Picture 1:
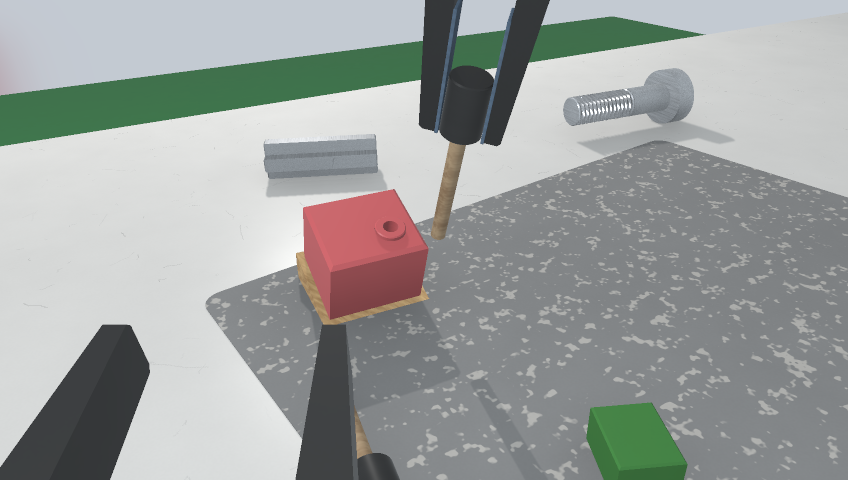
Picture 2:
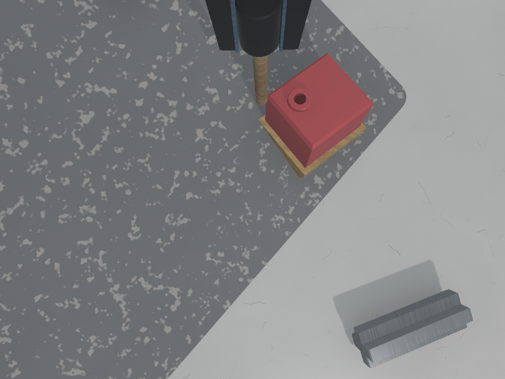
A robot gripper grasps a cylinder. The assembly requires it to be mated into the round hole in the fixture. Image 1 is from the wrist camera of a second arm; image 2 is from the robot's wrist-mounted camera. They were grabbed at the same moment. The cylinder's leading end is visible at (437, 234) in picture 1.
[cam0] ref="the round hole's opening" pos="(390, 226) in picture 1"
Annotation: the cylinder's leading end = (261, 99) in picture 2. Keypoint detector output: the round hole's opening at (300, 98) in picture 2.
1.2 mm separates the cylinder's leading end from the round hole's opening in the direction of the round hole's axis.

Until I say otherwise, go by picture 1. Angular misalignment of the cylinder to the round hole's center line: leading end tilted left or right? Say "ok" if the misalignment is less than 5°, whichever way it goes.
ok
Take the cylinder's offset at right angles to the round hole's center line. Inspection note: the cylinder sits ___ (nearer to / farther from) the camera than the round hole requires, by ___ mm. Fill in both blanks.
Nearer to, 2 mm
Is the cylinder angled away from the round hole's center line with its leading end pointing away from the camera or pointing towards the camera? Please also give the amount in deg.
towards, 1°
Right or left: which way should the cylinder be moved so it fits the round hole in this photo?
left
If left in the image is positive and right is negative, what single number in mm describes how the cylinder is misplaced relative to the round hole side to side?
-19 mm
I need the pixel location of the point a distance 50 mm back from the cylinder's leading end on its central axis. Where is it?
(460, 129)
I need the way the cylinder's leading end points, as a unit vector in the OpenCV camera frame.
[-0.14, 0.70, 0.70]
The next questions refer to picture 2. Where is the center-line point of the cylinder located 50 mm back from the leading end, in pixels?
(259, 37)
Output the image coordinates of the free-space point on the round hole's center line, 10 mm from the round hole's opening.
(302, 88)
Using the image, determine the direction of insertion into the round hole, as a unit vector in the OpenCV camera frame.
[0.02, 0.24, 0.97]
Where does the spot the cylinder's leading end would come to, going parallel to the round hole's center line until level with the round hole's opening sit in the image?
(261, 100)
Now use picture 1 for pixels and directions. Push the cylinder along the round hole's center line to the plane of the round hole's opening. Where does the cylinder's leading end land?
(437, 236)
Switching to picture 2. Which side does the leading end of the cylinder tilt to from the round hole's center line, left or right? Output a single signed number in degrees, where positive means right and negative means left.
1
